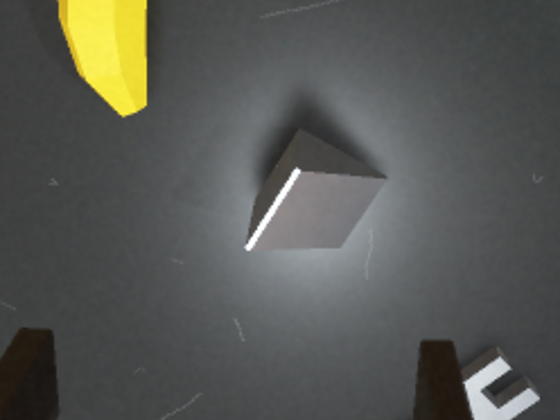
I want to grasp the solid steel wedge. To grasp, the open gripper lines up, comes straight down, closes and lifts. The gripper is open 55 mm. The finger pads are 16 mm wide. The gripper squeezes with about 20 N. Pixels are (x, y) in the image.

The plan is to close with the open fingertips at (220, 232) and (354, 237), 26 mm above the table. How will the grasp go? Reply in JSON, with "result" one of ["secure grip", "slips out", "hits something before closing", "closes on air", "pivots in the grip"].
{"result": "pivots in the grip"}
